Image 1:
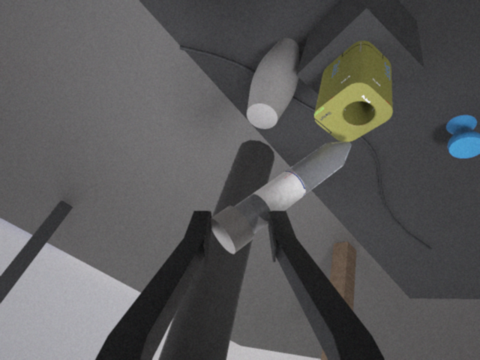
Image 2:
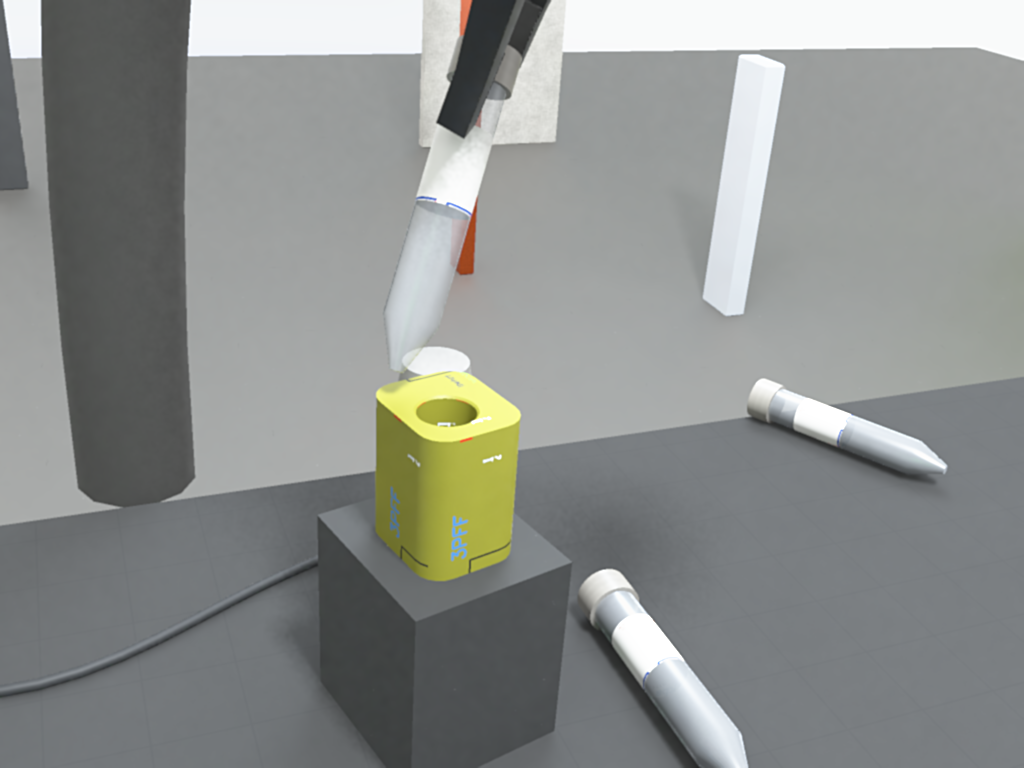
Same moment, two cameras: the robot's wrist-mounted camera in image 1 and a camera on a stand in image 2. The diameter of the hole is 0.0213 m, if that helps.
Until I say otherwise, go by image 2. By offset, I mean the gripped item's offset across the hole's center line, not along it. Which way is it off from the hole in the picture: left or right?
Left

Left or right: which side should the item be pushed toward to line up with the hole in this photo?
right

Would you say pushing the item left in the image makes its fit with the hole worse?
Yes

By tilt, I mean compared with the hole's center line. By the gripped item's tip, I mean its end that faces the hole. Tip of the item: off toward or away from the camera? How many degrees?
Toward, 31°

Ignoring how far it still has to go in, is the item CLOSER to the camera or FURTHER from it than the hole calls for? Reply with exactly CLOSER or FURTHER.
FURTHER

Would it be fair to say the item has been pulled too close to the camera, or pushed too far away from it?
pushed

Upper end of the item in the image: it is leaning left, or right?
right
